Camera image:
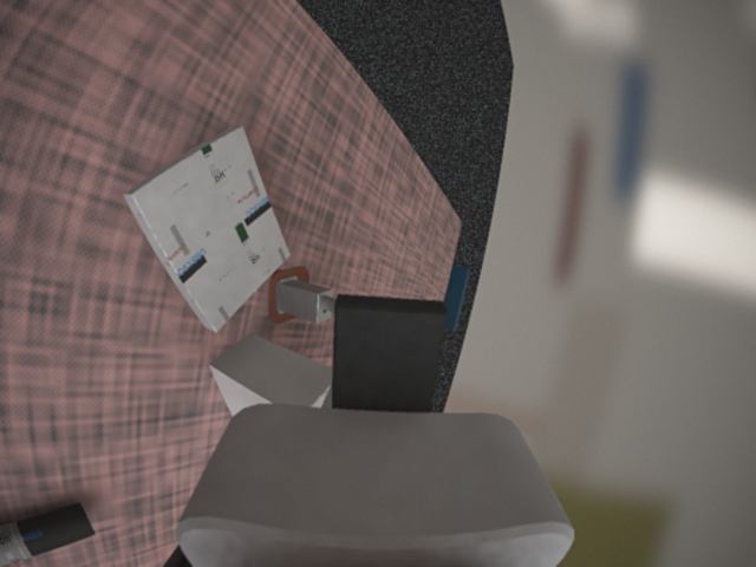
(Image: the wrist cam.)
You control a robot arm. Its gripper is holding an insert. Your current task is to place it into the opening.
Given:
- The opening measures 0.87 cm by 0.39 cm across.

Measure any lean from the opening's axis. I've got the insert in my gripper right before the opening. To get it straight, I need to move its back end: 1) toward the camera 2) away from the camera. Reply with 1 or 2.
2
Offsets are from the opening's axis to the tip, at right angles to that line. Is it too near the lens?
Yes
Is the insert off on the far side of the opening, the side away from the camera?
No
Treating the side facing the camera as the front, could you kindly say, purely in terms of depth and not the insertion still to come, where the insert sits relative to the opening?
In front of it
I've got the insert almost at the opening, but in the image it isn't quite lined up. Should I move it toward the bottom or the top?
bottom
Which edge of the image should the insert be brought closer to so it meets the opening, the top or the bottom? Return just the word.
bottom
